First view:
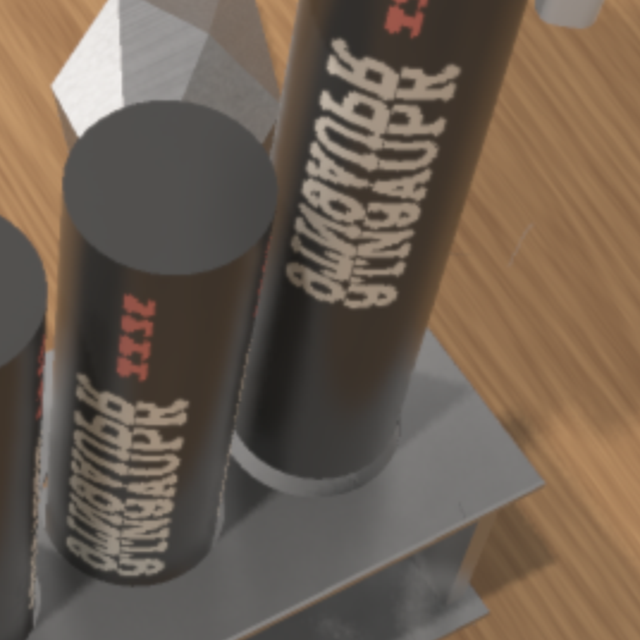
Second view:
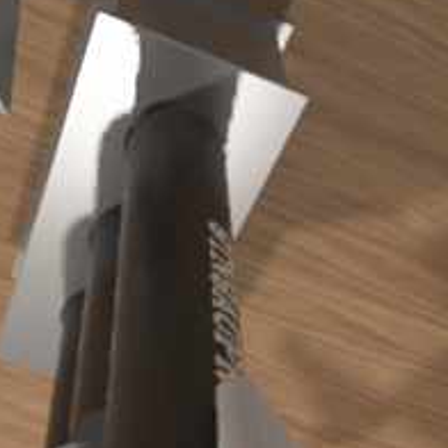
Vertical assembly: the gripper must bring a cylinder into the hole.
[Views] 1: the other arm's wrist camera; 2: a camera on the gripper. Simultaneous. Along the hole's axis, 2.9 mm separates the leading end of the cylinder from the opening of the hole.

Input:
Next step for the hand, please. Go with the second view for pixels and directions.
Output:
It's lined up and straight, so guide it straight in.
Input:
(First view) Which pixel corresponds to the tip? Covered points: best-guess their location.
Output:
(312, 405)
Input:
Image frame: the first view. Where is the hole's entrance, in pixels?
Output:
(309, 417)
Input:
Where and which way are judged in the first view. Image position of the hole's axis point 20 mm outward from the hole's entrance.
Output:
(330, 331)
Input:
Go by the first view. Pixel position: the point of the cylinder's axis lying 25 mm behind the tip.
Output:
(339, 293)
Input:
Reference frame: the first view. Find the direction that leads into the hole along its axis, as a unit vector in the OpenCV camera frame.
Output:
[0.00, 0.51, 0.86]
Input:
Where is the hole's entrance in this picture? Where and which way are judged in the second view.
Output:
(176, 149)
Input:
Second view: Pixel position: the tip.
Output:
(176, 155)
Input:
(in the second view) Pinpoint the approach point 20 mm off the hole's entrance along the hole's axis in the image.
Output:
(176, 199)
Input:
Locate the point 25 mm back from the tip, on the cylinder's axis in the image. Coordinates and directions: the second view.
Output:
(176, 220)
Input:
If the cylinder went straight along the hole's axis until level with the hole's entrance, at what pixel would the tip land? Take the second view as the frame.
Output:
(176, 149)
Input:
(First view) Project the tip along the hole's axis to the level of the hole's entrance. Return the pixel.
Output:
(309, 416)
